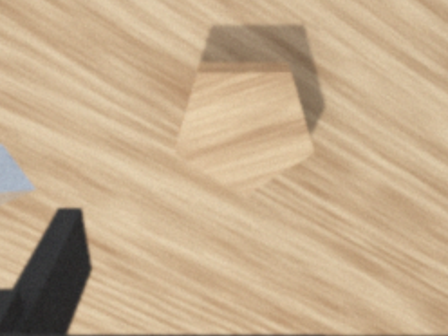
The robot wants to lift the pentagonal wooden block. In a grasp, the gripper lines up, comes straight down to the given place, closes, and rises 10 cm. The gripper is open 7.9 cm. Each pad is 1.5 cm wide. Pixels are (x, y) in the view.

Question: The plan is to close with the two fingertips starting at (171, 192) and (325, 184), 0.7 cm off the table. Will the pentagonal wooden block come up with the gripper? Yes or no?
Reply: No
